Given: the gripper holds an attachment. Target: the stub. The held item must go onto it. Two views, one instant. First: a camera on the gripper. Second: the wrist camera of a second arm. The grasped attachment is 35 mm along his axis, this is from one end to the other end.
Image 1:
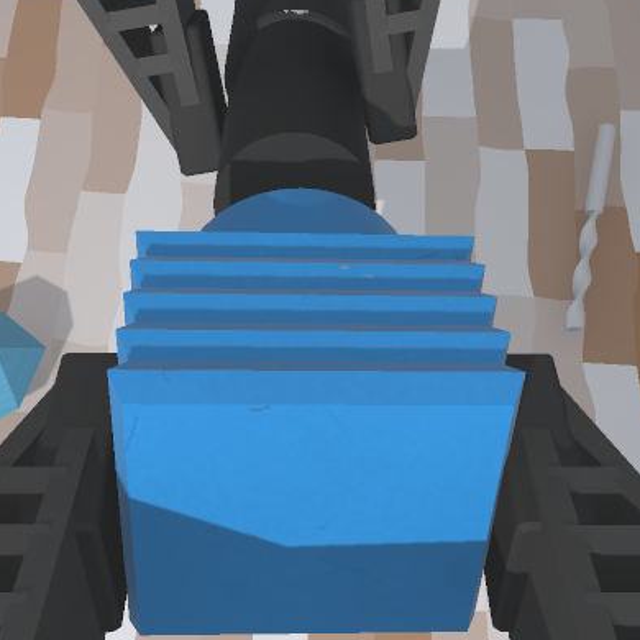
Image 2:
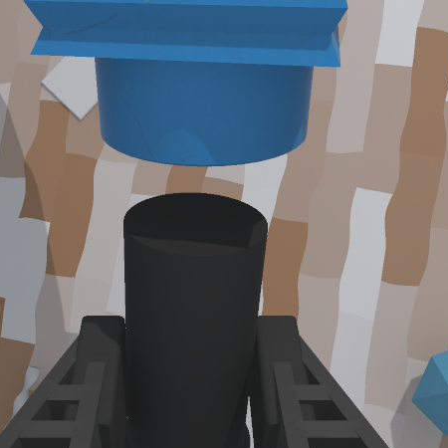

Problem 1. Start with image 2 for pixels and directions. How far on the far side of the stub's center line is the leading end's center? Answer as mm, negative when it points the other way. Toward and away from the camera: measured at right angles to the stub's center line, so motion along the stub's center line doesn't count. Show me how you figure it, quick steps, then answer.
Image 2: leading end at (203, 131), stub at (195, 220)
Image 1: leading end at (296, 293), stub at (294, 207)
Let g be the gap along the axis, d the offset away from image 2's camera, and s the offset to the right in image 2
s ≈ 0.4 mm
In image 2 it looks 11.9 mm out along the axis: 0.9 g + 0.43 d = 11.9
In image 1 it looks 9.7 mm out along the axis: 0.49 g + 0.87 d + 0.12 s = 9.7
Solving: g = 10.8 mm, d = 5.0 mm
Answer: 5.0
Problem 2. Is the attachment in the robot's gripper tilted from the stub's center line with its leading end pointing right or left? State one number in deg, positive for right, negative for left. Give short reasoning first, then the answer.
Leading end at (203, 131)
10 mm back along its center line: (204, 51)
If it were straight, that would be at (207, 51)
The difference has a component of 3.0 px left
At about 8.09 px/mm, that's 3.0 / 8.09 = 0.4 mm
Its rear end leans asin(0.4 / 10) = 2° that way, so its leading end points right
Answer: 2
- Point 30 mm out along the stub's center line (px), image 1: (293, 363)
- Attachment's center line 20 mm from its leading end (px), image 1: (304, 408)
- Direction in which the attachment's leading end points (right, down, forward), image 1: [-0.05, -0.55, 0.83]
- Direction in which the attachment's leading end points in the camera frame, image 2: [0.00, 0.86, 0.51]
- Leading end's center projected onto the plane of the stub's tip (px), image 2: (199, 205)
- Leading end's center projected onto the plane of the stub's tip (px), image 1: (296, 244)
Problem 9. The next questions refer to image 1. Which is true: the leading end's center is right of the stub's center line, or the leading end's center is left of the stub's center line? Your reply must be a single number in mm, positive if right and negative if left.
0.3
